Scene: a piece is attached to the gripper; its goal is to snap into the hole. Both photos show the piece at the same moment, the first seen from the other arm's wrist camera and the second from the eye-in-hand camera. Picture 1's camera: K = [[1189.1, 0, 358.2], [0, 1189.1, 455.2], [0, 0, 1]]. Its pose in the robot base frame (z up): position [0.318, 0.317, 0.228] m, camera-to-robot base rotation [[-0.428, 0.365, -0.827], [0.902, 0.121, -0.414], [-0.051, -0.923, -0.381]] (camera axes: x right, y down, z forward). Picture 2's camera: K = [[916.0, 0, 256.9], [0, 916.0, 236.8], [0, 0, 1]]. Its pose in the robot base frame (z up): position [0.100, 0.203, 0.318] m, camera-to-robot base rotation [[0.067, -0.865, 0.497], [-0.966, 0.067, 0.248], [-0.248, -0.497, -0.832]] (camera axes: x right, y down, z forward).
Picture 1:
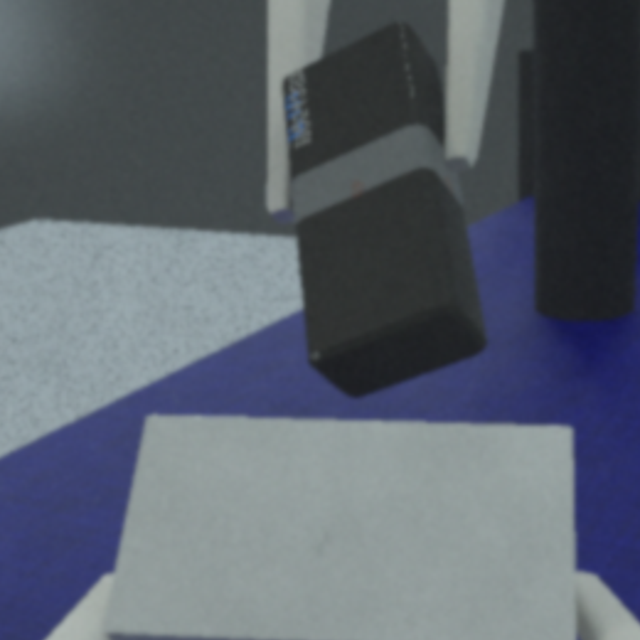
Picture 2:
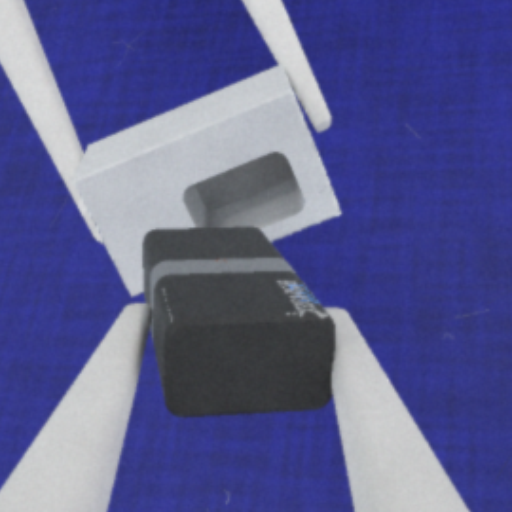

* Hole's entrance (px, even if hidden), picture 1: (314, 493)
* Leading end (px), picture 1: (398, 358)
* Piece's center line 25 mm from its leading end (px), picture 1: (378, 212)
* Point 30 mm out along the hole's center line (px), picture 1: (335, 304)
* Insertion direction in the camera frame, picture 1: [-0.08, 0.85, -0.52]
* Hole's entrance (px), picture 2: (244, 200)
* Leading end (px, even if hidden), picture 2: (203, 263)
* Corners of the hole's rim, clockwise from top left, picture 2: (178, 190), (283, 147), (309, 209), (206, 250)
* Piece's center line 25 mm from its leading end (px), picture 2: (222, 303)
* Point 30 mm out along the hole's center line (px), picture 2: (248, 255)
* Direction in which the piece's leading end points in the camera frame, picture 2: [-0.17, -0.23, 0.96]
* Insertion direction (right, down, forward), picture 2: [-0.04, -0.36, 0.93]
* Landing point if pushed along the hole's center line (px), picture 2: (205, 221)
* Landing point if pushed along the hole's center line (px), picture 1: (388, 500)
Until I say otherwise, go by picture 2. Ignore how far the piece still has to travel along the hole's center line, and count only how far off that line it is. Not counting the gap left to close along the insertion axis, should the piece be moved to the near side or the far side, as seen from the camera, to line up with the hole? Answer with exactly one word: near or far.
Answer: near
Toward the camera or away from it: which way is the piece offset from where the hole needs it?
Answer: Away
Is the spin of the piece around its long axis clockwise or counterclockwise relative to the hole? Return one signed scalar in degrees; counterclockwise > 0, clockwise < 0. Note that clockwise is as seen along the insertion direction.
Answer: -24
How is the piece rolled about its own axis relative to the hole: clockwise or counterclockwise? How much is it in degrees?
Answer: Clockwise, 24°
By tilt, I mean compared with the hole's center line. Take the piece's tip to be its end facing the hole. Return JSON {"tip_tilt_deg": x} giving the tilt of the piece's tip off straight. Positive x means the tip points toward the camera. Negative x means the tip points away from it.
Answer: {"tip_tilt_deg": -8}
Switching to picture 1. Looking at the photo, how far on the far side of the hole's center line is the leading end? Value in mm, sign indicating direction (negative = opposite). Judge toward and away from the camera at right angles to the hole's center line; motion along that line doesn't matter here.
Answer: +0.1
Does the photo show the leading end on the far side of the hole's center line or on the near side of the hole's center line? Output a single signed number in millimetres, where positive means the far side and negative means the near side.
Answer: +0.1
